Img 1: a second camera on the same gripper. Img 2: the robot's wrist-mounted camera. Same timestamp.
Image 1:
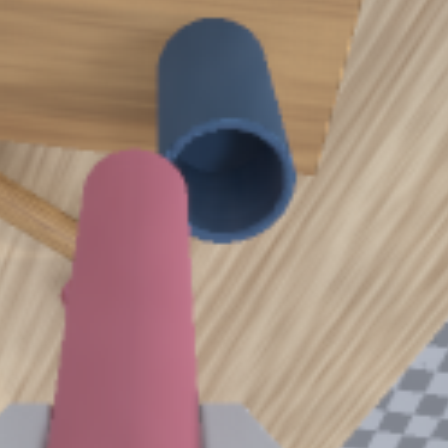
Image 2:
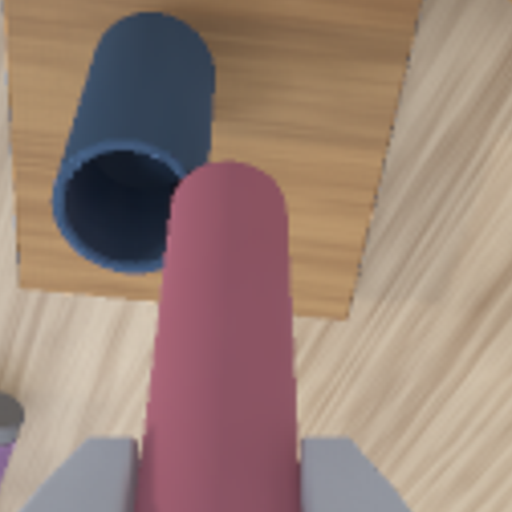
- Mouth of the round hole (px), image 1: (226, 185)
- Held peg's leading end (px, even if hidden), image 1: (135, 193)
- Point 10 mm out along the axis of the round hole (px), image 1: (228, 207)
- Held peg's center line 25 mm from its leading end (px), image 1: (132, 252)
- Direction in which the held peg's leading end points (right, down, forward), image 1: [0.00, -0.65, 0.76]
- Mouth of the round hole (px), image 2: (128, 211)
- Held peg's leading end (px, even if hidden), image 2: (229, 208)
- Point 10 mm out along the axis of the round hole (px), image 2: (123, 238)
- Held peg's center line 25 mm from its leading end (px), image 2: (226, 280)
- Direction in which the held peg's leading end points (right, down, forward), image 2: [0.00, -0.68, 0.74]
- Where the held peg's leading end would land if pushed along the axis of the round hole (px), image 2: (229, 205)
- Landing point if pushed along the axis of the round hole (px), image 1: (135, 190)

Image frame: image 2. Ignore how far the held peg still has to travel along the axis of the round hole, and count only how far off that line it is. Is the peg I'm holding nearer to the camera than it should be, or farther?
It's nearer than it should be.

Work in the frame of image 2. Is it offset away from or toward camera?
Toward
